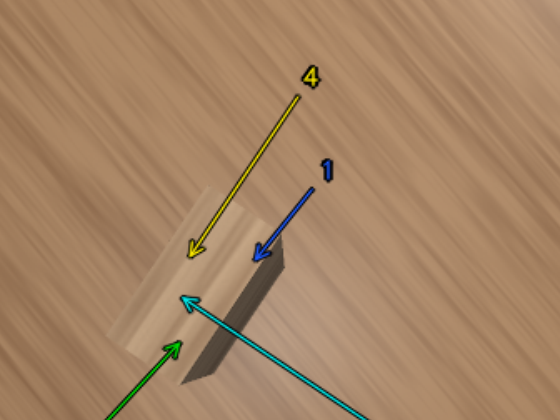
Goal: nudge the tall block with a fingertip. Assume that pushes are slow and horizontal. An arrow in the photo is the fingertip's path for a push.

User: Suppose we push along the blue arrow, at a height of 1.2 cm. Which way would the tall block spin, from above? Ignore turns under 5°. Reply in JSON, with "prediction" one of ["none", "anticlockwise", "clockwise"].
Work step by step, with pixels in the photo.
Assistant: The push goes from (312, 189) to (255, 259).
In the photo, it goes mostly down.
The center of mass is at (211, 295). Projected to the push's height, it's at (221, 301).
The push's line passes through the center of mass.
Pushing down, through the center of mass, slides it with almost no turn.
Answer: {"prediction": "none"}
